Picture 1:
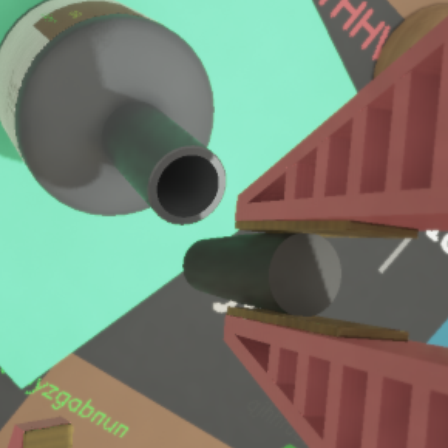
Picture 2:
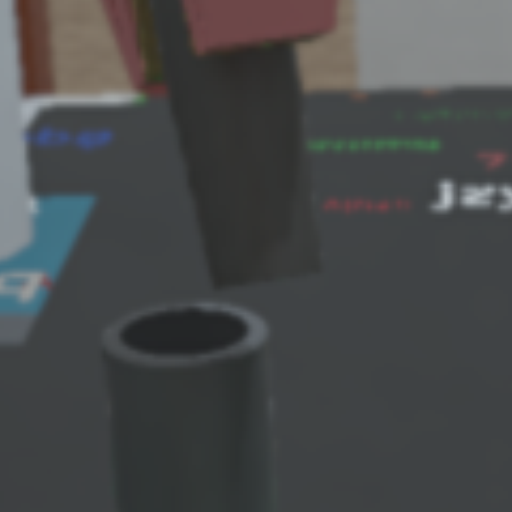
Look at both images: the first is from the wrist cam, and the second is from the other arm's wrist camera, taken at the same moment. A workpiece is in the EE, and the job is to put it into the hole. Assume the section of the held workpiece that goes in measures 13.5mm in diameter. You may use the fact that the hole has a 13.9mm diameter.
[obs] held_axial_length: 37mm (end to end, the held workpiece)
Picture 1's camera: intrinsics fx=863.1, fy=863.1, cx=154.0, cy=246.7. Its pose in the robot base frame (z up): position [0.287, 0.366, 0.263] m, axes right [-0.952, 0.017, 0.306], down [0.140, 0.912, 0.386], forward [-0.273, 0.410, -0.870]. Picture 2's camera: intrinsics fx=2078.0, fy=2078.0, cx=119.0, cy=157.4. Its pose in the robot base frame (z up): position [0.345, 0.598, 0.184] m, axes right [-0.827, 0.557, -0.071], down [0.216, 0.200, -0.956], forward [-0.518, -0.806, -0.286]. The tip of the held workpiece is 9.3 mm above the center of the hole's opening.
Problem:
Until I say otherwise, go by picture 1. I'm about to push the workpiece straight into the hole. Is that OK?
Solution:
No. Swing the workpiece's tail end 6 deg left and 21 deg down in the image, pivoting on its tip. Shift the workpiece 1.0 mm left and 14.2 mm up in the image. Then guide it straight in.
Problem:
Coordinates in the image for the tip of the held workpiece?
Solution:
[206, 265]
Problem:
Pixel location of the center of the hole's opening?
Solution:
[188, 186]
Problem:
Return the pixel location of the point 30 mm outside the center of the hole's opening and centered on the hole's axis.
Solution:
[245, 240]
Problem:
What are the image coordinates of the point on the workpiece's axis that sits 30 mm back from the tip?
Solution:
[282, 272]
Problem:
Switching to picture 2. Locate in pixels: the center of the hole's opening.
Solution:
[184, 331]
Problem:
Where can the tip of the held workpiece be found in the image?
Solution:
[268, 280]
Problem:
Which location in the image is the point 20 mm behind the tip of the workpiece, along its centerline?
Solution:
[233, 83]
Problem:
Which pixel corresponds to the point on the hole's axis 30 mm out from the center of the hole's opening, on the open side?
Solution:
[166, 57]
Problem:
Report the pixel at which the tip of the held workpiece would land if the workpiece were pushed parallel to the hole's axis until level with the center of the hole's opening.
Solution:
[272, 367]
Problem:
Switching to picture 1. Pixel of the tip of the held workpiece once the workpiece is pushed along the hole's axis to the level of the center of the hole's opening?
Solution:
[191, 247]
